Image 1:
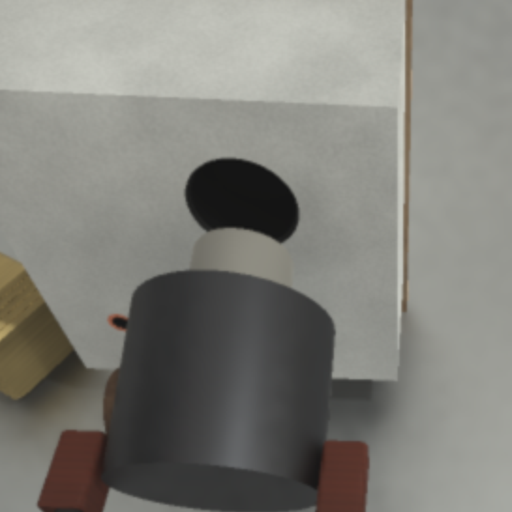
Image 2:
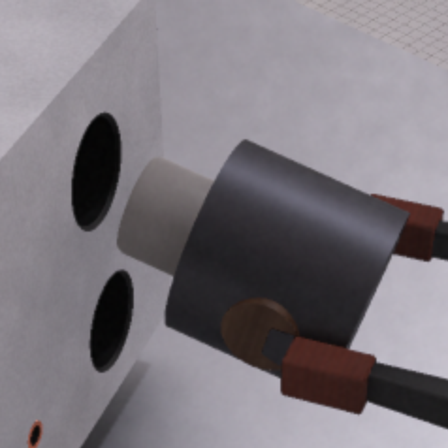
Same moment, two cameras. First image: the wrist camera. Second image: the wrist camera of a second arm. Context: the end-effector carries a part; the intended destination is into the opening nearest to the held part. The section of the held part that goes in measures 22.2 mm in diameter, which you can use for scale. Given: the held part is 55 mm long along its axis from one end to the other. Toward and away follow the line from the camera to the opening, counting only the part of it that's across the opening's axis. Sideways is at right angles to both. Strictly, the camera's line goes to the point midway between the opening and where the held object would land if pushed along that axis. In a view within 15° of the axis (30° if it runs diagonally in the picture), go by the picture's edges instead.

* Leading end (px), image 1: (244,255)
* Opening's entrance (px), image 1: (243,206)
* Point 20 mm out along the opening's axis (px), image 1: (228,271)
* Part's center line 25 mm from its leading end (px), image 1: (232,357)
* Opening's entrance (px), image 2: (97,172)
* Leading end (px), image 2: (138,203)
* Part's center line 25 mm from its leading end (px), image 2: (241,250)
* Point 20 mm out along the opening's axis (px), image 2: (182,191)
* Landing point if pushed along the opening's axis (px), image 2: (100,195)
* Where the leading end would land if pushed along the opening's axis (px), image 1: (250,228)
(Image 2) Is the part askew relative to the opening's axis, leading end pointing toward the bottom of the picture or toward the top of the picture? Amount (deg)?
11.5° up
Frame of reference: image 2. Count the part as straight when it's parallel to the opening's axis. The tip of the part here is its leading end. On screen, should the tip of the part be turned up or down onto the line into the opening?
down
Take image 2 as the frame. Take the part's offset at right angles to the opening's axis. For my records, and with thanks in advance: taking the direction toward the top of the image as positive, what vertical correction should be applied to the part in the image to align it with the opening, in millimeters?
+4.5 mm
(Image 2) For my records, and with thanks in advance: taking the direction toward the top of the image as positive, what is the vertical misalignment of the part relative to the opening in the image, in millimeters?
-4.5 mm
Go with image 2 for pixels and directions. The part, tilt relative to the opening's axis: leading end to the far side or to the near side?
Near side
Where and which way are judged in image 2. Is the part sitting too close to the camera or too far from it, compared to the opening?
Too far
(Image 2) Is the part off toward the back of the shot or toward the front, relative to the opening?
Toward the back
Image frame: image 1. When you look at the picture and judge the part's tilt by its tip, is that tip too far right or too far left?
The tip is too far left.
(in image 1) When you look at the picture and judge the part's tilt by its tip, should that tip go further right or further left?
The tip should go further right.
